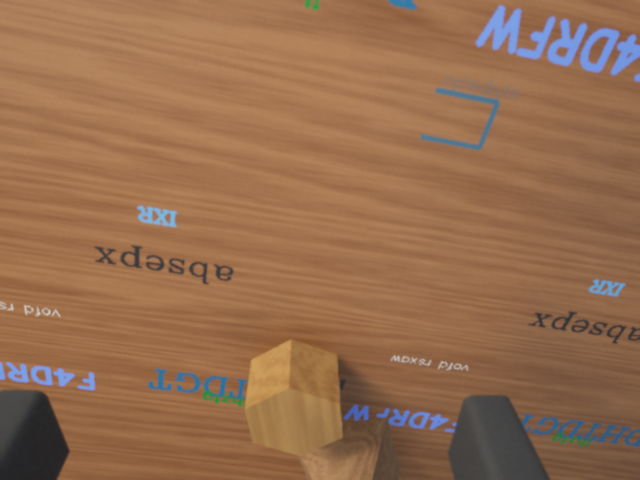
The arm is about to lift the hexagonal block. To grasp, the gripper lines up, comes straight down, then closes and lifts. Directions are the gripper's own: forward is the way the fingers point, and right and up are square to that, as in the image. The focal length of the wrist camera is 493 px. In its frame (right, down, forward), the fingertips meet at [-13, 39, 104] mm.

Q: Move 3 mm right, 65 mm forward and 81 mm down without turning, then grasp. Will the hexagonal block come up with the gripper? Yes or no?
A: Yes
